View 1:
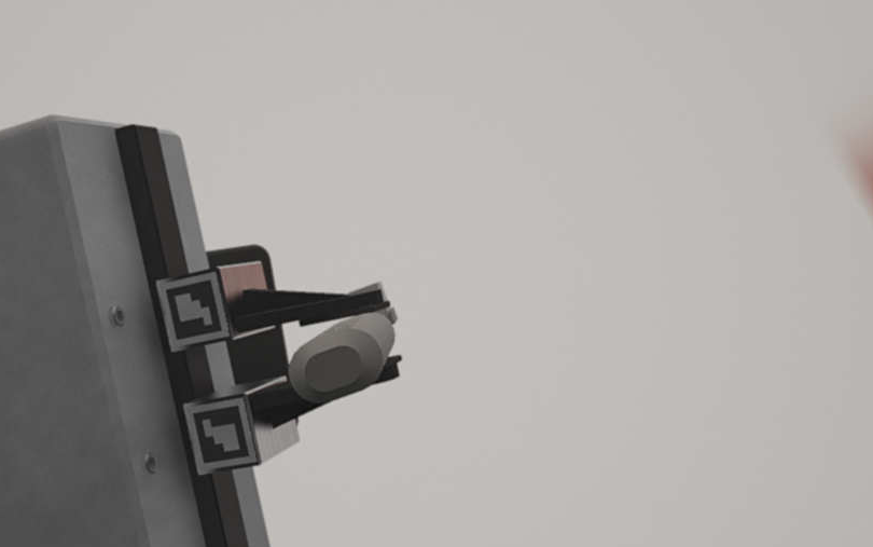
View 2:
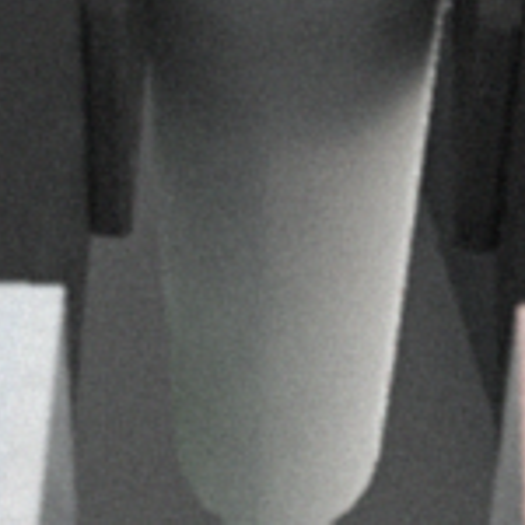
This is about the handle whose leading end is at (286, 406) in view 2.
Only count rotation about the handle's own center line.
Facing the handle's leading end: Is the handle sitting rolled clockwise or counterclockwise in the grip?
counterclockwise
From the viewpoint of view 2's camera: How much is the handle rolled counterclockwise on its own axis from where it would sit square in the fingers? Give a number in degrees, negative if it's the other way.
-8
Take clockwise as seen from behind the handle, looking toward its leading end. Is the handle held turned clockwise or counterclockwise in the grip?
clockwise
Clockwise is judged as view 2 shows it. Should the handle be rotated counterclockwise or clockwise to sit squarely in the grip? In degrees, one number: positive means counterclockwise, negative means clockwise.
8
